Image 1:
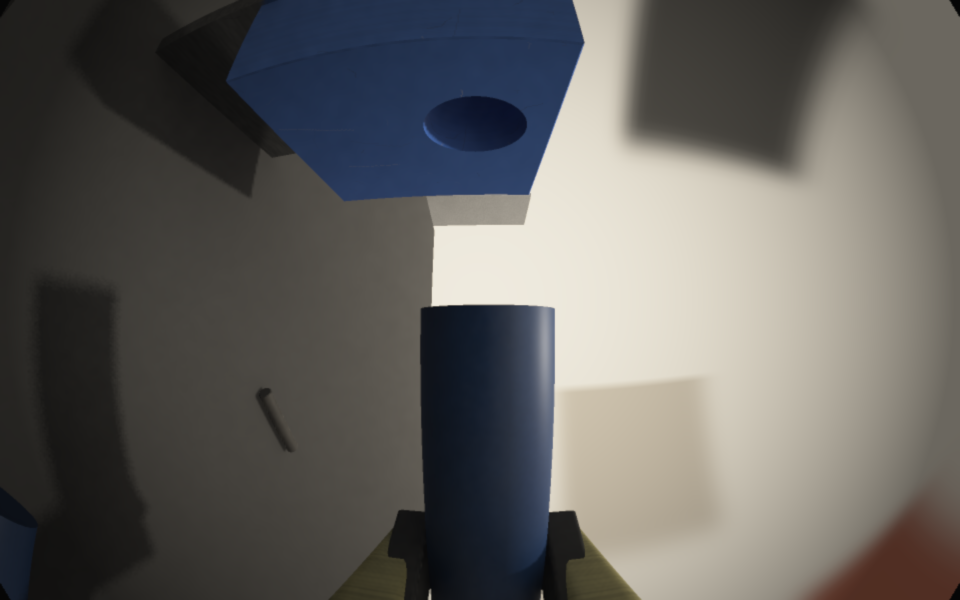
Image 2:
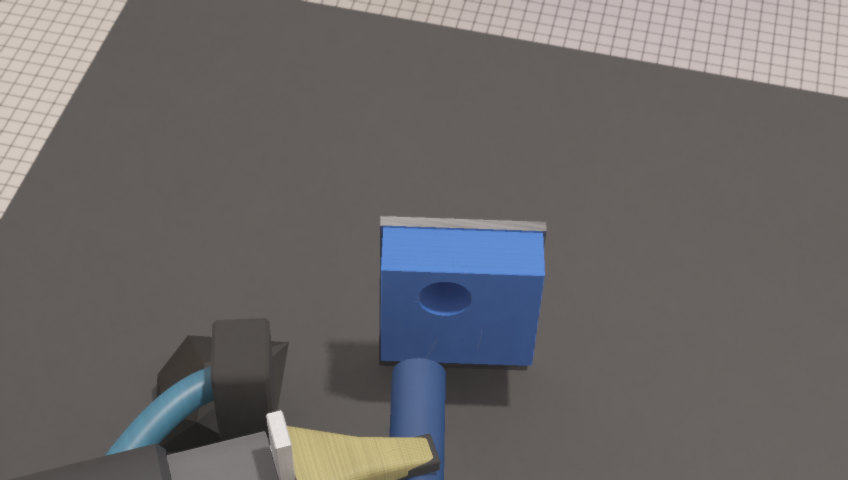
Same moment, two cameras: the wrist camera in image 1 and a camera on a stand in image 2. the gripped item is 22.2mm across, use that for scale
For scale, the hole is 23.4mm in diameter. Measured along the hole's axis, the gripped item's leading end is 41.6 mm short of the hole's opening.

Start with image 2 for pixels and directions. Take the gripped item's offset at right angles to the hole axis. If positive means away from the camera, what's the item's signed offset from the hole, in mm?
-2.0 mm
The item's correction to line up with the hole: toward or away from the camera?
Away
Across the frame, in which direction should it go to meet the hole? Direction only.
right
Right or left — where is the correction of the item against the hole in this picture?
Right
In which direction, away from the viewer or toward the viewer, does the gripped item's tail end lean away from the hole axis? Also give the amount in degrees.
1° away
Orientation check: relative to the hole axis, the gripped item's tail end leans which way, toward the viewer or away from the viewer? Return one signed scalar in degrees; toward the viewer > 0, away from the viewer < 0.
-1
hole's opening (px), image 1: [475, 127]
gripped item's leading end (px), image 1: [487, 309]
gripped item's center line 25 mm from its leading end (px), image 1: [487, 454]
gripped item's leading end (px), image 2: [418, 373]
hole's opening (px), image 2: [445, 298]
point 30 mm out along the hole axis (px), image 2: [444, 354]
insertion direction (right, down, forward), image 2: [0.02, -0.75, 0.66]
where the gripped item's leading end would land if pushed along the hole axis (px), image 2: [421, 295]
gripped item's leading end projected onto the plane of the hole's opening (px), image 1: [483, 99]
